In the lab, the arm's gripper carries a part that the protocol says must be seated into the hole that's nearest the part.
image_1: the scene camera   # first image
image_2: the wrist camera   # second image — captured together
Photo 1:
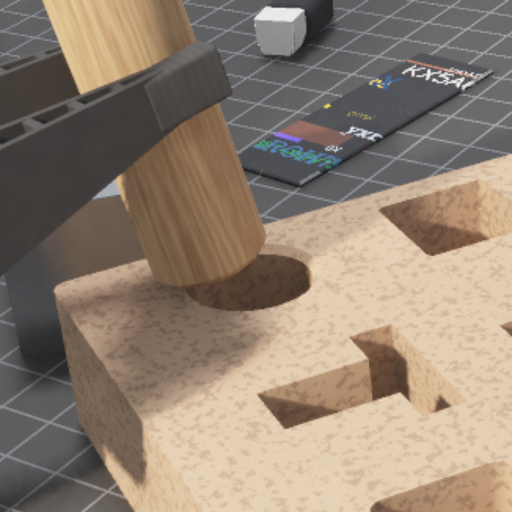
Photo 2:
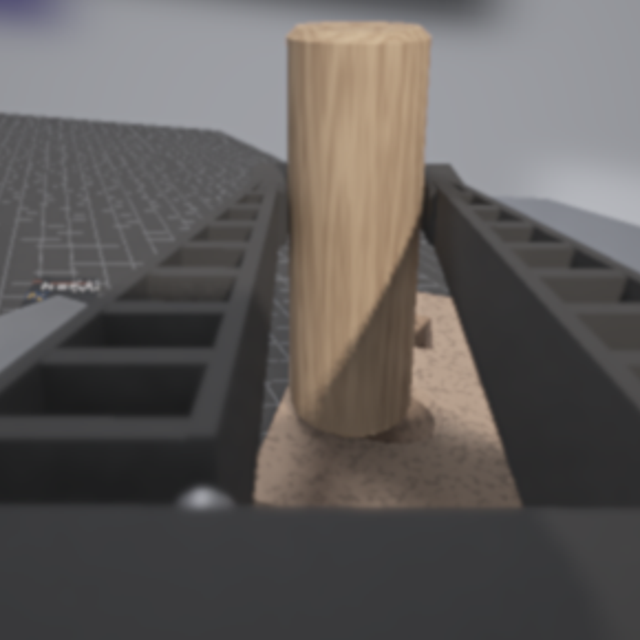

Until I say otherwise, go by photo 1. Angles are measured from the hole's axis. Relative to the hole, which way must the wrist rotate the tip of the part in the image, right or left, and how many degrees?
Left, 12 degrees
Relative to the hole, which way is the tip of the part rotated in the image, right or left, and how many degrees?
Right, 12 degrees
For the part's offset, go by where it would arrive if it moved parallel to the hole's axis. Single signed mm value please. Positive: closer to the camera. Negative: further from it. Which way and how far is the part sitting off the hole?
-4
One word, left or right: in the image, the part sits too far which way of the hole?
left
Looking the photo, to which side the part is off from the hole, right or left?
Left
